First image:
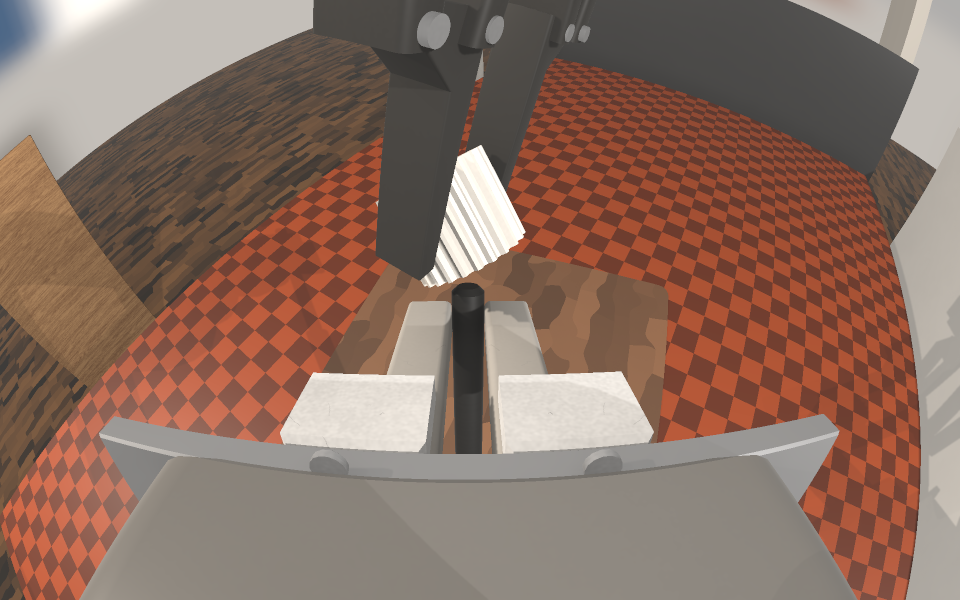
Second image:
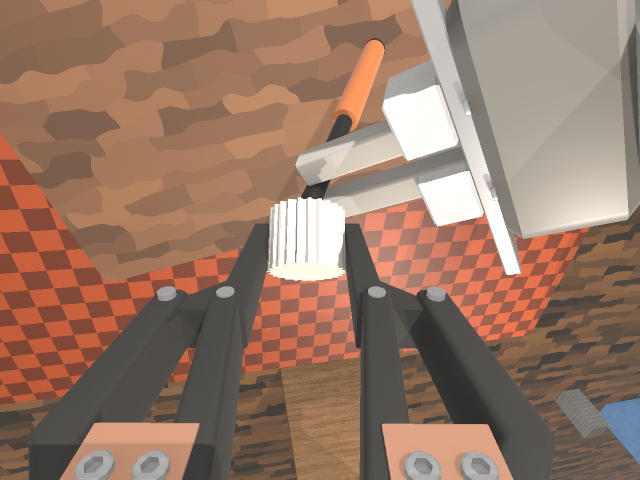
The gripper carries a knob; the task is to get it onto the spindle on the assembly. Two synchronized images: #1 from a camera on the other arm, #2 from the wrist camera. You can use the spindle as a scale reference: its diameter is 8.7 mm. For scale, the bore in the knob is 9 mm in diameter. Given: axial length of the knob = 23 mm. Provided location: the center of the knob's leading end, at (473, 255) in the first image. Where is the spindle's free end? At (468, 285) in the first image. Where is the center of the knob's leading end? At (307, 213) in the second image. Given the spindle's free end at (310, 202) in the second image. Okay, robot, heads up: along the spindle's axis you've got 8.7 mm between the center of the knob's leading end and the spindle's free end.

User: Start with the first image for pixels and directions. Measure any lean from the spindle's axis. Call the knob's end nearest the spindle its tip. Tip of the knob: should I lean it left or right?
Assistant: Left.
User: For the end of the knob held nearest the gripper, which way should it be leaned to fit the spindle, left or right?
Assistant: right
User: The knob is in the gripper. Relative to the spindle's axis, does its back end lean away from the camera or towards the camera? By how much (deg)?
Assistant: 0°
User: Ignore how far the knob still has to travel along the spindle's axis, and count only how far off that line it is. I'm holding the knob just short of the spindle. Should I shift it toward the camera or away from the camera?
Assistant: I should shift it away from the camera.
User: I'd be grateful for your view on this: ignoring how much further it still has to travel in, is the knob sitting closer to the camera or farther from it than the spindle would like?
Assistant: closer
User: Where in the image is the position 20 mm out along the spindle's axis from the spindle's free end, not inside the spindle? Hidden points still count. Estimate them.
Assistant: (468, 209)
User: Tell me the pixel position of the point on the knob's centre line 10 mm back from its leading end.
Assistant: (454, 220)
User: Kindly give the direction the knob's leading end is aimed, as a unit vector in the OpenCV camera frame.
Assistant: [0.46, 0.83, 0.32]
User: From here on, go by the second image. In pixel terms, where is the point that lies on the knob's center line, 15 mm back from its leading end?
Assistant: (306, 250)
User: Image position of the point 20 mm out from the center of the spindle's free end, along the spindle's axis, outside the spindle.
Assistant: (295, 237)
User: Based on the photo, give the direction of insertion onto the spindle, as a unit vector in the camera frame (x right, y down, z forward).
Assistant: [0.26, -0.72, 0.65]
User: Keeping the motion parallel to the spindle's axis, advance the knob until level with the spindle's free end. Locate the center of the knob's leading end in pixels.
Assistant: (313, 198)
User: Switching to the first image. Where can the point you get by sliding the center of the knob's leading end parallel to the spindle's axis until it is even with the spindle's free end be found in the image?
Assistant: (472, 288)
